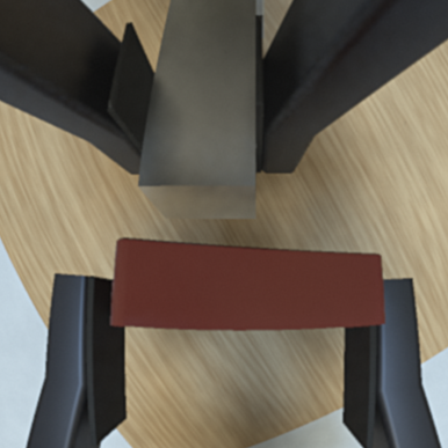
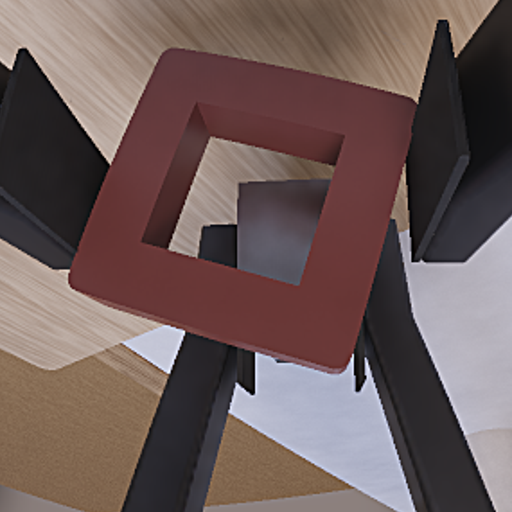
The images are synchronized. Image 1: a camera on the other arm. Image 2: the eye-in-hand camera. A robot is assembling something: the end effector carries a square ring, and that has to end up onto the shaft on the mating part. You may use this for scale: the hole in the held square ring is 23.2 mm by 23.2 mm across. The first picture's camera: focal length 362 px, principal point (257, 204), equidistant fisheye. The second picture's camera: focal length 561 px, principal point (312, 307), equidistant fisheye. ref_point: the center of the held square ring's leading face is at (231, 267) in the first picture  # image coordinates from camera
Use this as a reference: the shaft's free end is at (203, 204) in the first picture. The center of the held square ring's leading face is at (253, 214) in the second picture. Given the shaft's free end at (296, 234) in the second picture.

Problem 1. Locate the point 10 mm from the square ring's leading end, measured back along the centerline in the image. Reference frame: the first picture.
(231, 318)
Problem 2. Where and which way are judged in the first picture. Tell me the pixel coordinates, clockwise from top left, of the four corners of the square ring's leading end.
(115, 235), (386, 253), (289, 280), (127, 272)
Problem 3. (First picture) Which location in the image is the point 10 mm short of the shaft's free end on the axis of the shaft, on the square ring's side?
(201, 252)
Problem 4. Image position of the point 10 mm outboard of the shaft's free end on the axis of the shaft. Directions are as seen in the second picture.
(292, 215)
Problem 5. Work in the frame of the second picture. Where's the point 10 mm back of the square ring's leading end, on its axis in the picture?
(244, 190)
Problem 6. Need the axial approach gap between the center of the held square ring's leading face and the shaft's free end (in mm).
13.0 mm
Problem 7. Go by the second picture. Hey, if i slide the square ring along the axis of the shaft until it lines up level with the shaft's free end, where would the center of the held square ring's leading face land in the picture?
(262, 239)
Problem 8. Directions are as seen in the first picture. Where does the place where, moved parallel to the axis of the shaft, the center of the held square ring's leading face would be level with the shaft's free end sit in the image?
(232, 203)
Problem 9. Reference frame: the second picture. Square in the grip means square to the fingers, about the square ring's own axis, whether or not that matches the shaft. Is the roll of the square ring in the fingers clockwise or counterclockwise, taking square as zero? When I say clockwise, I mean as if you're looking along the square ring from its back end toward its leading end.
Clockwise
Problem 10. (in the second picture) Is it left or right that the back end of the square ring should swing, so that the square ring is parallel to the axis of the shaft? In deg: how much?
0°
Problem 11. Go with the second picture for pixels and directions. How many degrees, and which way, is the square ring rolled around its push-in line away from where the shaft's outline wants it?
18° clockwise.
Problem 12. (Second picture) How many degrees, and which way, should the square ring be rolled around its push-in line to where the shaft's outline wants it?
18° counterclockwise.
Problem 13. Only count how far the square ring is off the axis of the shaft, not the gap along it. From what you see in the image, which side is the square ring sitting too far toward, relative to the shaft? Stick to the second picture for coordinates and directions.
The left
